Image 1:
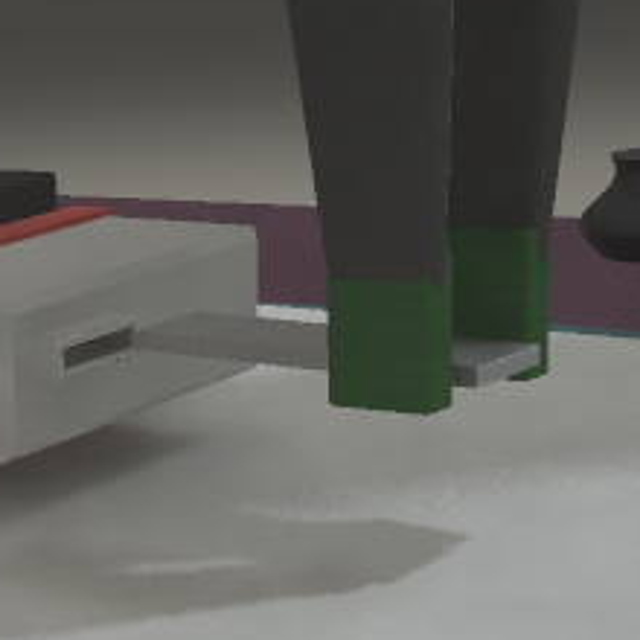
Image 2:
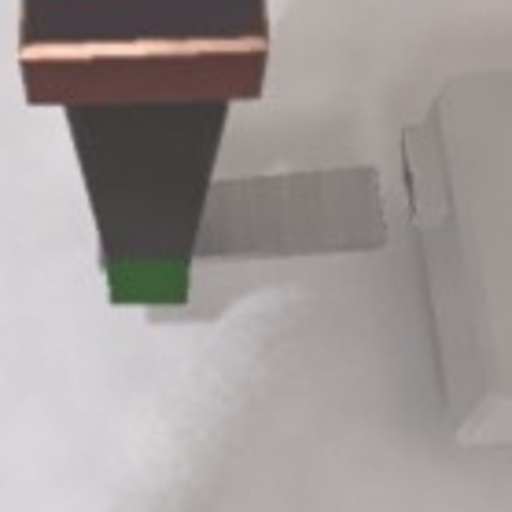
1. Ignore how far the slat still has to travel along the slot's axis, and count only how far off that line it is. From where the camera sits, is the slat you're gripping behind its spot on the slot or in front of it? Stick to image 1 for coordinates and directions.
Behind

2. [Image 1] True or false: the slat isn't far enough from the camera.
False

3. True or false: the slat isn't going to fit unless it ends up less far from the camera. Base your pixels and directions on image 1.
True

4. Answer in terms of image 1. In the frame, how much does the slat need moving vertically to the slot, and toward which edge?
4 mm, toward the bottom edge

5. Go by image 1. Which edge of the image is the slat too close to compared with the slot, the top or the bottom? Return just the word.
top

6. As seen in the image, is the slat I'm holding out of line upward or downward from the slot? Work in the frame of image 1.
upward
